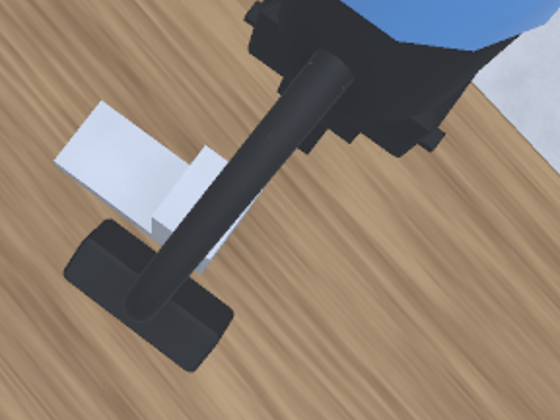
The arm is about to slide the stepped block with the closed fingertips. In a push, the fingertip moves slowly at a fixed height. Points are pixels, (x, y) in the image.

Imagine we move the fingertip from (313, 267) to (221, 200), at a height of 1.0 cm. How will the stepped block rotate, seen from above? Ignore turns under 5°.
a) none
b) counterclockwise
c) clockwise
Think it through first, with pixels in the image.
In the image, it goes mostly left.
The center of mass is at (179, 200). Projected to the push's height, it's at (178, 207).
The push's line passes above the center of mass.
Pushing left, above the center of mass, turns it counterclockwise.
Answer: b
